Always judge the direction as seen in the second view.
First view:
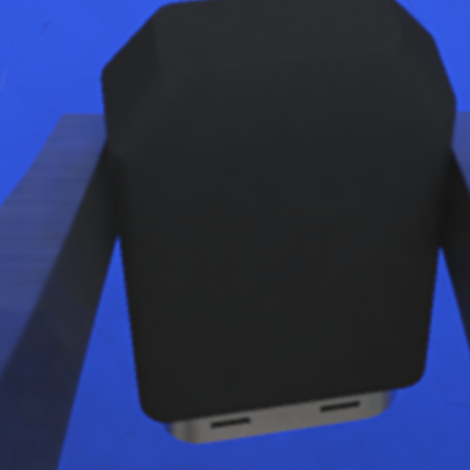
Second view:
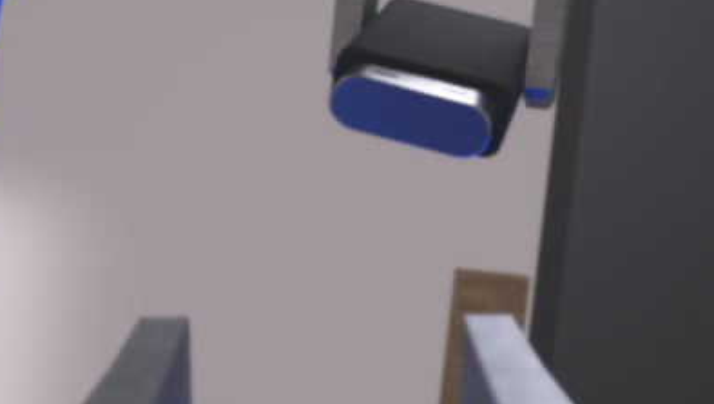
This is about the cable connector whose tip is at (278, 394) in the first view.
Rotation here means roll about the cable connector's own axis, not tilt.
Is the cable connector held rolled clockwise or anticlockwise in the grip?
Clockwise

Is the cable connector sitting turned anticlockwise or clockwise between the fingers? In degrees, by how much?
Clockwise, 9 degrees
